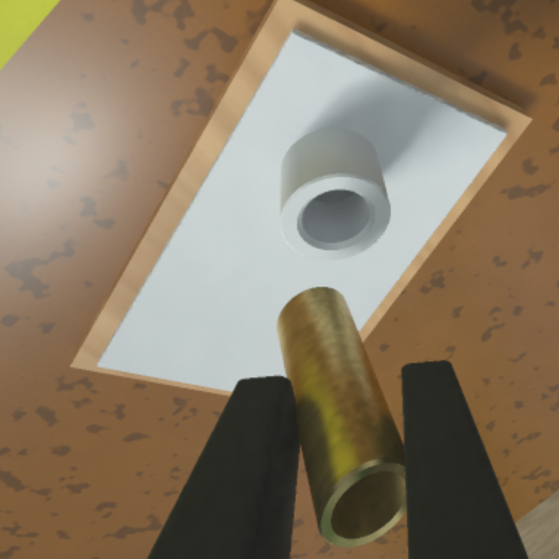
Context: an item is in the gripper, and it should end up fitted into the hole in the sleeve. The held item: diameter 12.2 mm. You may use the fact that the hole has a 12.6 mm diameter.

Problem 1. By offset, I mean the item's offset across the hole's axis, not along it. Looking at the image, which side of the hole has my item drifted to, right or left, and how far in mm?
Left, 5.5 mm
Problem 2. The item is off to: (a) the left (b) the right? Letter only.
a
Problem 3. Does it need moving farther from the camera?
No.
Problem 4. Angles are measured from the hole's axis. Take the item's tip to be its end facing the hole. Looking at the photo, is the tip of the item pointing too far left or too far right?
It's pointing too far left.
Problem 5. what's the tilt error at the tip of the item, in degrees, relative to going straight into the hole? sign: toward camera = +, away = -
-9°
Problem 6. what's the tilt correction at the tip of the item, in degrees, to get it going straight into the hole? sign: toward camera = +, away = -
+9°
